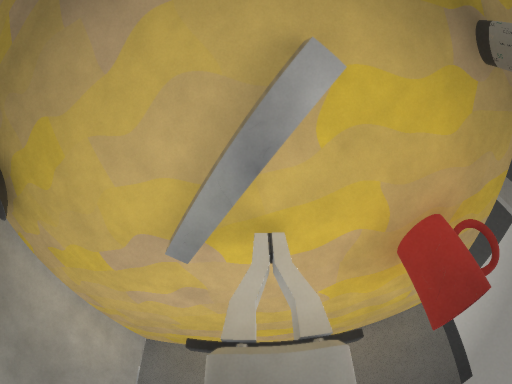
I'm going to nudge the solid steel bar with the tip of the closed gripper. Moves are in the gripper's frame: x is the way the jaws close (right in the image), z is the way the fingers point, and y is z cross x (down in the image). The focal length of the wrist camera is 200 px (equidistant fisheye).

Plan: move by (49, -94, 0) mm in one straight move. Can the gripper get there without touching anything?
Yes

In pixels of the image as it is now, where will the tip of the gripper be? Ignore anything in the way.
(360, 115)

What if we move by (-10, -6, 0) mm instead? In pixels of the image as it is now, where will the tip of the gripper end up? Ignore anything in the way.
(256, 233)
